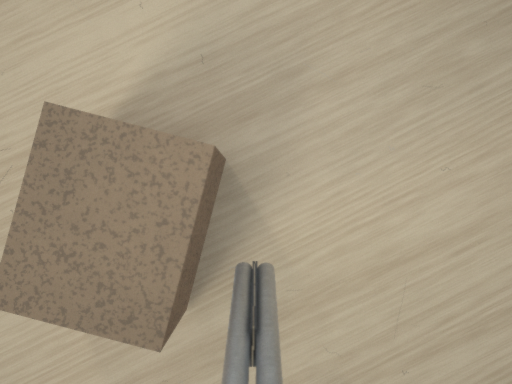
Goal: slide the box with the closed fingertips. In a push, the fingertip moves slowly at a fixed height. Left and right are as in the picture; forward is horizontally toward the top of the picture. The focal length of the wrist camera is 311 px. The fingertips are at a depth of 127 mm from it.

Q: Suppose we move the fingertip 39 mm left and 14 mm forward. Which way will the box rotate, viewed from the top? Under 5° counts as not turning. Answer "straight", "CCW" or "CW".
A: straight

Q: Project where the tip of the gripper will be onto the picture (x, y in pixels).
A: (159, 244)
